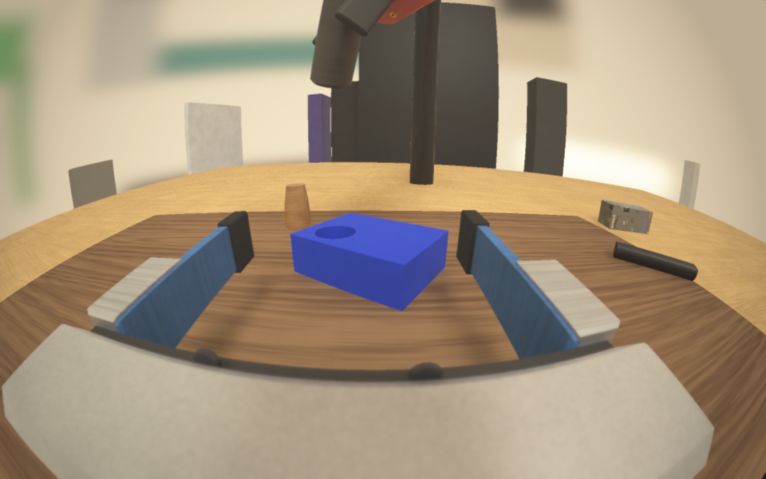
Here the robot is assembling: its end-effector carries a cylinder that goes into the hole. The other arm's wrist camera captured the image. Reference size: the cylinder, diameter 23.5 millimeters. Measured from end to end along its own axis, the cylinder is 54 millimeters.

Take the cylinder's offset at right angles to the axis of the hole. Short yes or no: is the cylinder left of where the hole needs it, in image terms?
Yes
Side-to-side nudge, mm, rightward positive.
1.1 mm
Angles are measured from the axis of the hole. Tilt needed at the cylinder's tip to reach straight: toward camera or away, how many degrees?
Toward, 26°
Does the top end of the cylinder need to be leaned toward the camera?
No
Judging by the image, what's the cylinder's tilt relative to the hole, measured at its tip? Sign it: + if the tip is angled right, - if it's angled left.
-9°
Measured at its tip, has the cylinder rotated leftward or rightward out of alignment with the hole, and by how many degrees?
Leftward, 9°
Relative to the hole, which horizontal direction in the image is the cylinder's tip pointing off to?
Left
